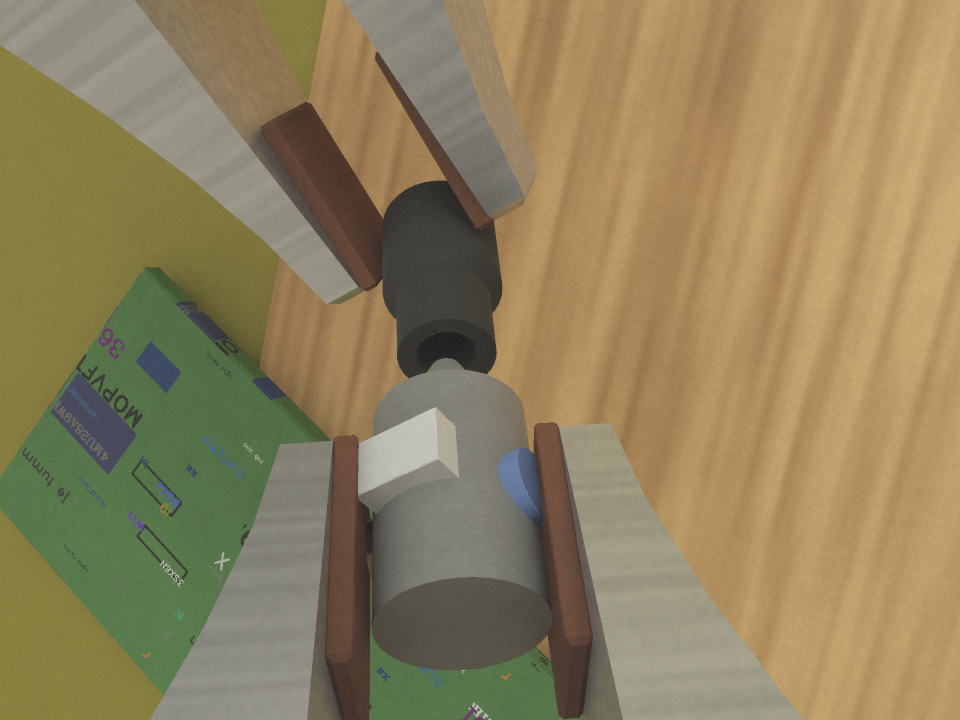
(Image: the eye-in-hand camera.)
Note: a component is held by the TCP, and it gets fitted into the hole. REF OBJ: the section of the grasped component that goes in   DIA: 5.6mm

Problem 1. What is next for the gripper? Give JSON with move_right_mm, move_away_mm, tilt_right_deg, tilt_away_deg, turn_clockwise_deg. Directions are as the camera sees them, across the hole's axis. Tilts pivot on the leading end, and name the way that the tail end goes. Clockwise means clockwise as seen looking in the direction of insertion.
{"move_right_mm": 0.2, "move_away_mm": 0.3, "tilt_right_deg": 0, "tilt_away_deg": 0, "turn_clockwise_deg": 0}
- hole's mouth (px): (447,355)
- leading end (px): (445,368)
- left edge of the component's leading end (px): (430,369)
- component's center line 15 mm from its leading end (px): (453,484)
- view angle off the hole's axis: 45 deg
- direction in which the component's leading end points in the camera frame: [-0.07, -0.71, 0.70]
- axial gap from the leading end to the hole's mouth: 2.2 mm
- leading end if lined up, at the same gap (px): (448,370)
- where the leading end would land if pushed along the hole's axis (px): (444,353)
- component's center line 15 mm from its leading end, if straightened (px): (453,483)
